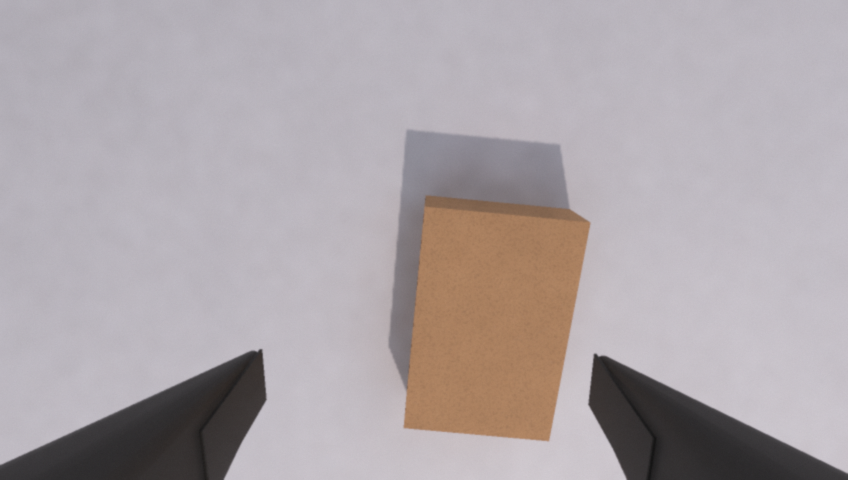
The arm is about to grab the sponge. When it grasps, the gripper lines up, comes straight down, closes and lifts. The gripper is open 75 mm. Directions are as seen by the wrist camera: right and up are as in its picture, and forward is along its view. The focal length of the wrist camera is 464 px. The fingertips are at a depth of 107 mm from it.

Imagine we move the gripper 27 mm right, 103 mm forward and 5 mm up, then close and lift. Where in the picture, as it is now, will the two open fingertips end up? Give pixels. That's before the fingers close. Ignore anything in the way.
(402, 297) and (568, 300)

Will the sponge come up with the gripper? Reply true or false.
true
